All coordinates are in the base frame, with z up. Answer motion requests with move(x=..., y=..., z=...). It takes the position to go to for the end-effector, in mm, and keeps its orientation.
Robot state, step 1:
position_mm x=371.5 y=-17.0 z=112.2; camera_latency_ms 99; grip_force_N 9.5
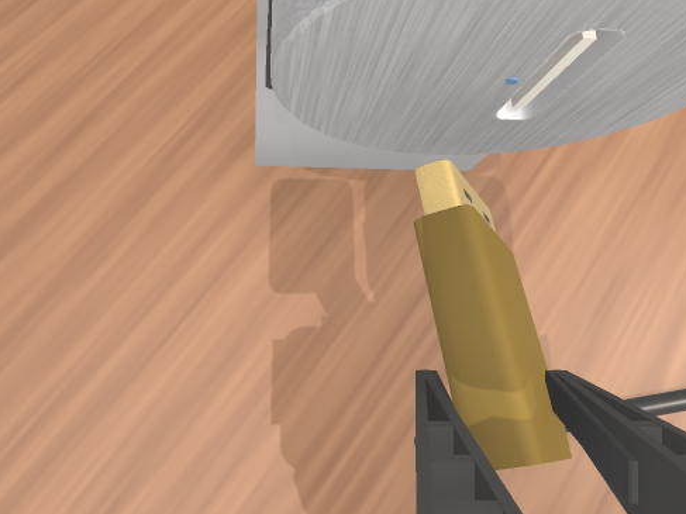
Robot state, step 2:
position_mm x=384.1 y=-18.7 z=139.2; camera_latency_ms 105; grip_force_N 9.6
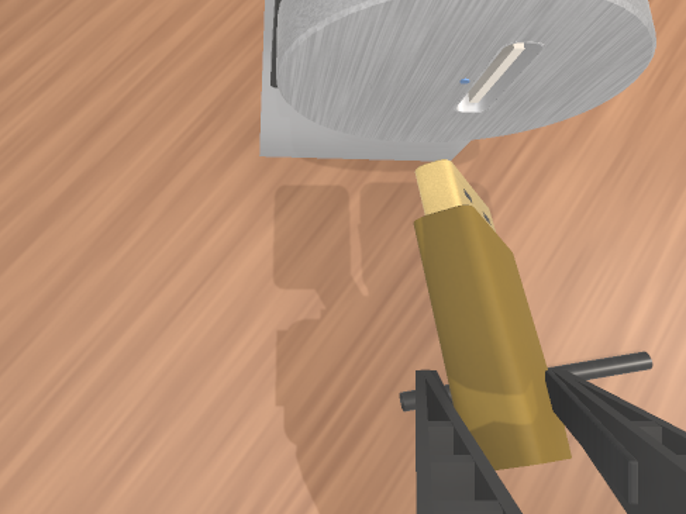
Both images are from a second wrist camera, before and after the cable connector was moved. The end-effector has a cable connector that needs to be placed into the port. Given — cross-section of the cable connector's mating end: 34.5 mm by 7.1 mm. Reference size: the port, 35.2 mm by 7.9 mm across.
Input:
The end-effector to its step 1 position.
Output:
move(x=371.5, y=-17.0, z=112.2)
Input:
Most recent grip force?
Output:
9.6 N
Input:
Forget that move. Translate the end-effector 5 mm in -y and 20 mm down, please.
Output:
move(x=384.1, y=-23.7, z=119.2)
